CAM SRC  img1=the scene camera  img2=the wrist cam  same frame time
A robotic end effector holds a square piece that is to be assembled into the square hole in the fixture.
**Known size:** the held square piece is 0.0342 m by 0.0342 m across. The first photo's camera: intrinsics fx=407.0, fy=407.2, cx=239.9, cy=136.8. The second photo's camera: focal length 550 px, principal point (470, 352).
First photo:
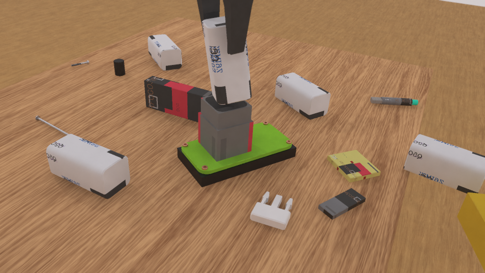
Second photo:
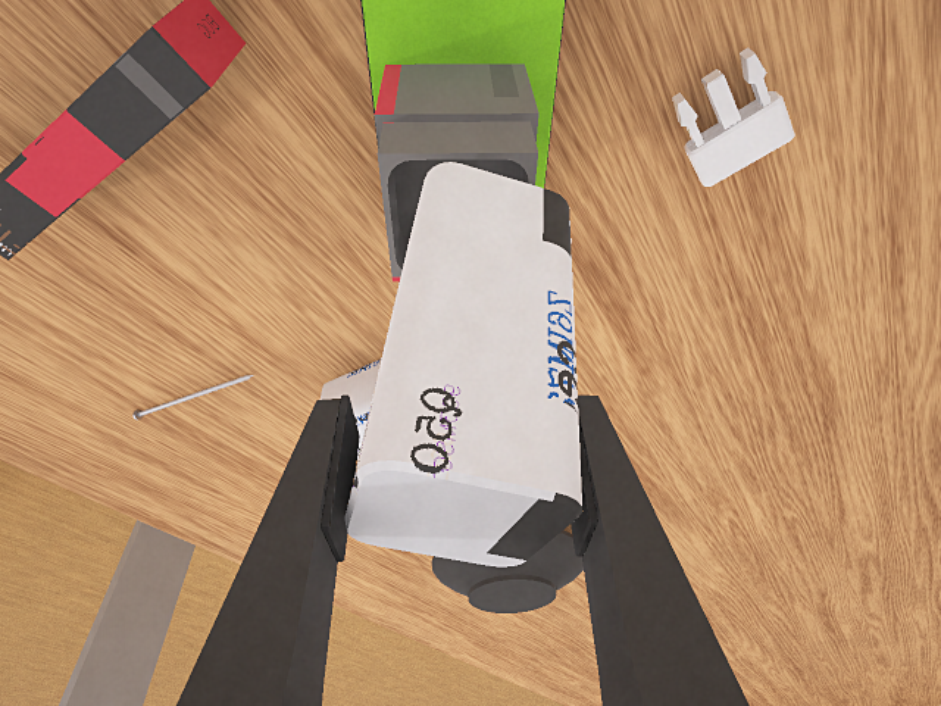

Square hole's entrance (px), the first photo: (226, 101)
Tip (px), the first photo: (231, 96)
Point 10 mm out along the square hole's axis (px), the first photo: (226, 92)
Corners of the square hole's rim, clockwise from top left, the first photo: (202, 98), (232, 91), (249, 105), (219, 112)
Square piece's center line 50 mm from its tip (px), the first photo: (225, 46)
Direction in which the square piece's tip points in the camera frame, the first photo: [0.10, 0.87, 0.49]
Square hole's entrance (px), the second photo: (458, 223)
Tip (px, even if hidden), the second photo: (484, 232)
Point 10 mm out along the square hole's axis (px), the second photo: (459, 245)
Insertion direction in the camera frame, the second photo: [-0.03, -0.72, 0.70]
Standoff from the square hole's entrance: 9 mm
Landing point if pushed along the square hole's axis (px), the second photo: (482, 213)
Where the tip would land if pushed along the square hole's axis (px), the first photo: (231, 103)

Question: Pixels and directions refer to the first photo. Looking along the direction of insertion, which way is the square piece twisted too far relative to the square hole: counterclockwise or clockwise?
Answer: clockwise

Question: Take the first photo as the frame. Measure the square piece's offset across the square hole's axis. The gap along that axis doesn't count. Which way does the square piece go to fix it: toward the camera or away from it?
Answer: Away from the camera, 4 mm.

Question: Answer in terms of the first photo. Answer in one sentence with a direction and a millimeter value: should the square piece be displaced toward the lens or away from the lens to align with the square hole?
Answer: It should be displaced 4 mm away from the lens.

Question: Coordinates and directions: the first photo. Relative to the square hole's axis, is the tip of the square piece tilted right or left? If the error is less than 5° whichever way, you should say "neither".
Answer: Right

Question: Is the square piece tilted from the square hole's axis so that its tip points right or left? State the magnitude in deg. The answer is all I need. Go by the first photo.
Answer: Right, 9°

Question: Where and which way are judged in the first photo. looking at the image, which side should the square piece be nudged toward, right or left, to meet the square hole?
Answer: left

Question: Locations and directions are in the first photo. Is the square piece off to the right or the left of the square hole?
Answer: It's off to the right.

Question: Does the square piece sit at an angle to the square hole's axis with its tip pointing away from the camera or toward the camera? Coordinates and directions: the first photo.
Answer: Toward

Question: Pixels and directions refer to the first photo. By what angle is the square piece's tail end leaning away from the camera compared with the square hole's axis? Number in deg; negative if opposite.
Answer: +3

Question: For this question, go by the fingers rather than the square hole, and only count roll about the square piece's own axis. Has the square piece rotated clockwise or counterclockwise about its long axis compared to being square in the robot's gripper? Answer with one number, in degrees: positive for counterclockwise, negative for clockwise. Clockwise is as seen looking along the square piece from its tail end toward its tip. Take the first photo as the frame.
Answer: -15
